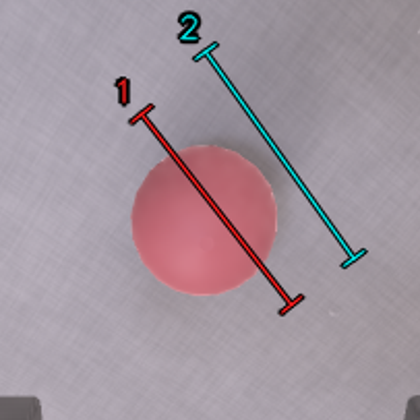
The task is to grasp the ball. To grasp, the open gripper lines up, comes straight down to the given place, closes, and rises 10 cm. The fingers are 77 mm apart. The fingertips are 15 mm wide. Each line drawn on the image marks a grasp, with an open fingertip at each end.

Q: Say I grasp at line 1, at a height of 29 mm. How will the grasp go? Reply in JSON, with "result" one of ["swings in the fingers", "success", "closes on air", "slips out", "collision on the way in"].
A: {"result": "success"}
